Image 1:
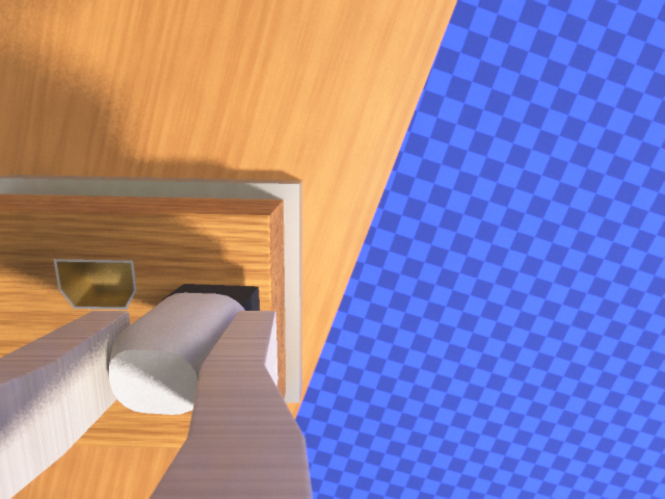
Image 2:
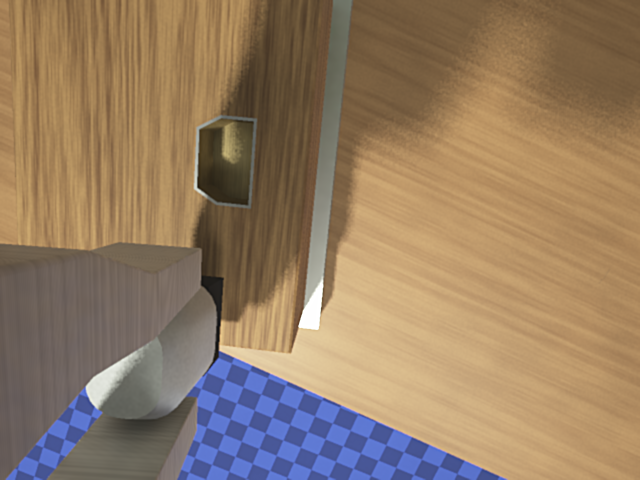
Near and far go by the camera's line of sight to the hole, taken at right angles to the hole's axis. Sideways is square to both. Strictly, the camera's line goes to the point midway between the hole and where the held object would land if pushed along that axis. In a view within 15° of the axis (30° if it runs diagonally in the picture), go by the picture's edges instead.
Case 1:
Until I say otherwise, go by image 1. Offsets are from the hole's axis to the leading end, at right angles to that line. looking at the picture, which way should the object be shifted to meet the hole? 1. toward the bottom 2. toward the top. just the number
2

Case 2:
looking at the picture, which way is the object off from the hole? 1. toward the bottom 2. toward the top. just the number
1

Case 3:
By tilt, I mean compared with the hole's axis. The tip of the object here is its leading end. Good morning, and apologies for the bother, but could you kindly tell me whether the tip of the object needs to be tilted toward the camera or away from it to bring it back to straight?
Away

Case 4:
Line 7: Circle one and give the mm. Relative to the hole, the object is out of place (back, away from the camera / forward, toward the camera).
Forward, toward the camera, 28.8 mm

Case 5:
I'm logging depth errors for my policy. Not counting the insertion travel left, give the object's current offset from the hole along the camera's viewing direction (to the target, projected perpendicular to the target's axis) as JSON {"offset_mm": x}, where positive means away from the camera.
{"offset_mm": -28.8}

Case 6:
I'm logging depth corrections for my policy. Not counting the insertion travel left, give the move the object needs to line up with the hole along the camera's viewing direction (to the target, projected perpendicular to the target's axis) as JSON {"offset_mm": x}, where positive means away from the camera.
{"offset_mm": 28.8}
